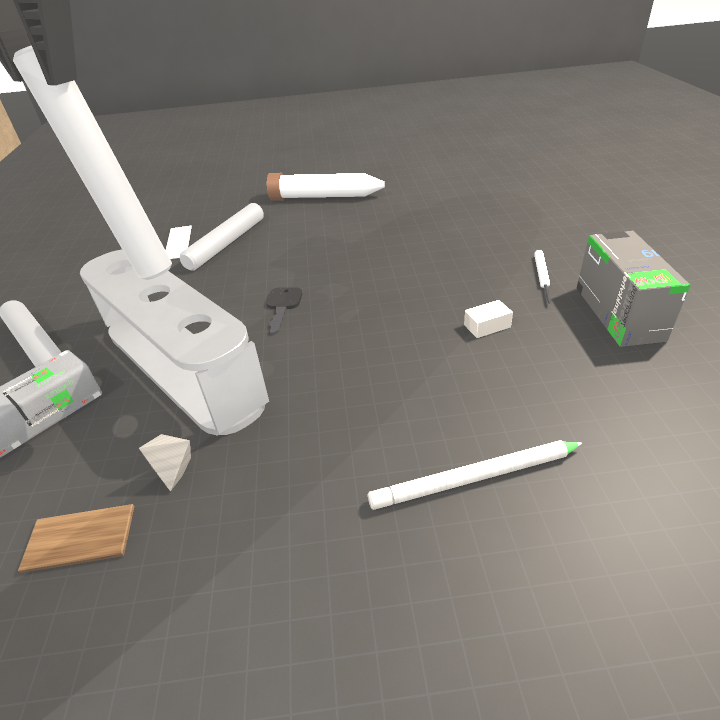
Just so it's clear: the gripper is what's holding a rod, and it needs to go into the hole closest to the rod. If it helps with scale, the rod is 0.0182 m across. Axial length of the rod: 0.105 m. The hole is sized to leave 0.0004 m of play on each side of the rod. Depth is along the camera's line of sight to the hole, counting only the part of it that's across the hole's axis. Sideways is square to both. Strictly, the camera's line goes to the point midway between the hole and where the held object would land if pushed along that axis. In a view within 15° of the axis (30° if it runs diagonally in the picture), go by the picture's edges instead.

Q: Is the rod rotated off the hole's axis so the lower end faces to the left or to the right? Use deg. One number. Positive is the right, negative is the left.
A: +9
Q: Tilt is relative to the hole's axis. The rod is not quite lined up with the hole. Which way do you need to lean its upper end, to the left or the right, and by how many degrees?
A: To the right, 9°
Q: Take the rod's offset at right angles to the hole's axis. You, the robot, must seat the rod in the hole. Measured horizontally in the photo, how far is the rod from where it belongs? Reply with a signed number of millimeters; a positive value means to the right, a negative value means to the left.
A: -9.3 mm
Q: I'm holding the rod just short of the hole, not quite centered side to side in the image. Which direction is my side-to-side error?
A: Leftward.
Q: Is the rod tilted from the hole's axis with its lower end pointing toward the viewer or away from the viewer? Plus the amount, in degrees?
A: toward, 14°
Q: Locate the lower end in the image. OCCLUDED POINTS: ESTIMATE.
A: (157, 273)
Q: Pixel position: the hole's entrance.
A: (194, 324)
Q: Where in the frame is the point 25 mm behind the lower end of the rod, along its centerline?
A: (132, 227)
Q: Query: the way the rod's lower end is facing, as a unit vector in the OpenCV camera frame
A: [0.30, 0.81, 0.51]
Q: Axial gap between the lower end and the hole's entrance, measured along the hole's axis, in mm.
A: 34.2 mm
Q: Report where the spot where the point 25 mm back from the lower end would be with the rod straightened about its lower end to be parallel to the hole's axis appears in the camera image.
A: (140, 228)
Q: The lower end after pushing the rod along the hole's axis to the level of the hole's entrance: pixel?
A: (176, 326)
